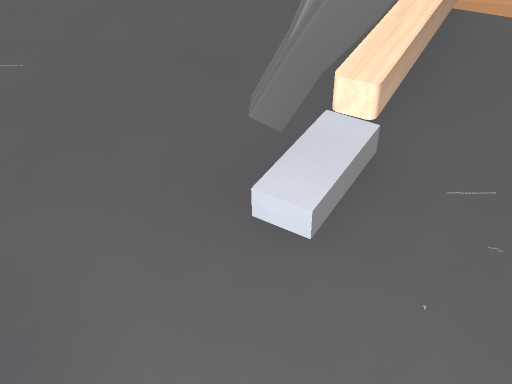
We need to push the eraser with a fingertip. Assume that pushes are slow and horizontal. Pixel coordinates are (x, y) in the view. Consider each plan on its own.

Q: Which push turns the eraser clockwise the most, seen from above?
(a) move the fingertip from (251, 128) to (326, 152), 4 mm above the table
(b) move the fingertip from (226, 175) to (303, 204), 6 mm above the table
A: (a)

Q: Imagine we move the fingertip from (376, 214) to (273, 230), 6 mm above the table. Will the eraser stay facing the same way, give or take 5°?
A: No.

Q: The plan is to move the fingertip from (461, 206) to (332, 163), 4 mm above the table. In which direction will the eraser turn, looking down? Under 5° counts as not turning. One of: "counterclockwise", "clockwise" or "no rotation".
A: counterclockwise

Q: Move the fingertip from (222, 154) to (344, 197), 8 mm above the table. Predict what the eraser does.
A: It slides, and turns counterclockwise by about 60° (seen from above).

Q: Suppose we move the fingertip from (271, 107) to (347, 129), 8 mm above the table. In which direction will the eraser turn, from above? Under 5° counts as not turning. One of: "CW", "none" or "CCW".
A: CW

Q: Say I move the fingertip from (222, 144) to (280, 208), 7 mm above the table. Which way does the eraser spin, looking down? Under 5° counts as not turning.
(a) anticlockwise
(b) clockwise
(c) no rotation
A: a

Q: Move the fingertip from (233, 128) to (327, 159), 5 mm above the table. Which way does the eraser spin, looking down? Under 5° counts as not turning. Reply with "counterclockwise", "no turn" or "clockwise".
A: clockwise

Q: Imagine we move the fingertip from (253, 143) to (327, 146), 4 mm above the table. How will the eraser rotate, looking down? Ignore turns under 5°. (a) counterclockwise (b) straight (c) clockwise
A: c
